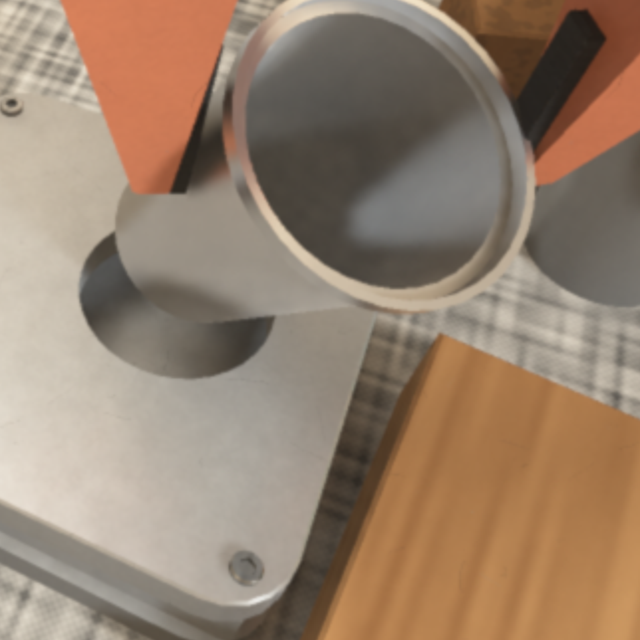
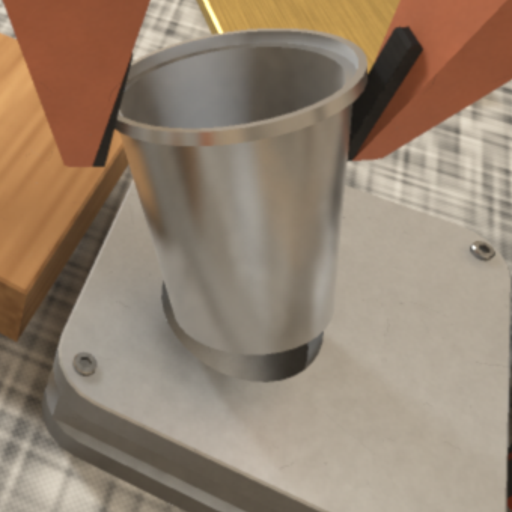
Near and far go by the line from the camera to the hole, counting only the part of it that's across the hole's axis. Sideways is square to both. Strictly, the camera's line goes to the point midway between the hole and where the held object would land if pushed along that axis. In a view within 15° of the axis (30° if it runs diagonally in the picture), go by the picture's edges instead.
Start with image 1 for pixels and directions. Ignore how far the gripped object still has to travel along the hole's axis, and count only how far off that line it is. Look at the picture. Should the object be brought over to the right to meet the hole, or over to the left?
left
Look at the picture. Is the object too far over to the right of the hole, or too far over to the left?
right
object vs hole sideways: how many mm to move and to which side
1 mm, left
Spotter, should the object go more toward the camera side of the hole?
Yes
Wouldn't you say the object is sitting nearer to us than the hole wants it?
No
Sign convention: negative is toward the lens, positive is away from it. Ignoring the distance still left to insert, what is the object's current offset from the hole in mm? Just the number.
5
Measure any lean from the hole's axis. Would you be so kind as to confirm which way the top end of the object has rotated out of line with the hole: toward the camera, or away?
Toward
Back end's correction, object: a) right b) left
b
